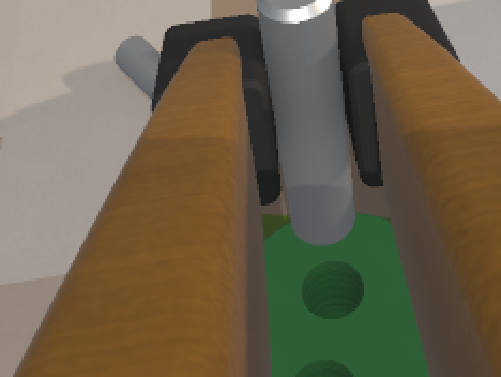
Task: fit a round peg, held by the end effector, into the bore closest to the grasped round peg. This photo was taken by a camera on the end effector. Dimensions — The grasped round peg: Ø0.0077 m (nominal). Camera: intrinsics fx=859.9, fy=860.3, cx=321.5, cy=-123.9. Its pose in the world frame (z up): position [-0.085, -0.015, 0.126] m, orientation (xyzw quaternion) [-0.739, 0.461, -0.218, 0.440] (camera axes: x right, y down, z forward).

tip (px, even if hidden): [323, 221]
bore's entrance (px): [332, 289]
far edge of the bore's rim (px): [329, 261]
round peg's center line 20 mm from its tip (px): [308, 102]
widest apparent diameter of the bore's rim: 63 px
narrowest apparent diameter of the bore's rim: 58 px
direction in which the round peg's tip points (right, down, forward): [0.08, 0.85, 0.52]
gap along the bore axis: 12.2 mm
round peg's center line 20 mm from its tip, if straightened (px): [308, 102]
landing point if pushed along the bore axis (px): [331, 283]
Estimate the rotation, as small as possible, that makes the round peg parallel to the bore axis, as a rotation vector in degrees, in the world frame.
[0, 0, 0]
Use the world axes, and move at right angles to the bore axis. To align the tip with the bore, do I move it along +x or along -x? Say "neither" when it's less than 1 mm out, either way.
neither
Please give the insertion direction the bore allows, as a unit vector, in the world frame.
[0.00, 0.00, -1.00]
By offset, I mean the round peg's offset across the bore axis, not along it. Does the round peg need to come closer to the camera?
Yes.
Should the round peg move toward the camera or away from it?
toward
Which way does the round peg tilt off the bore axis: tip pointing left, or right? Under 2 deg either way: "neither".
neither
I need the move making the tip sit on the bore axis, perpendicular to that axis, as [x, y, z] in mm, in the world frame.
[-0.6, -0.5, 0.0]
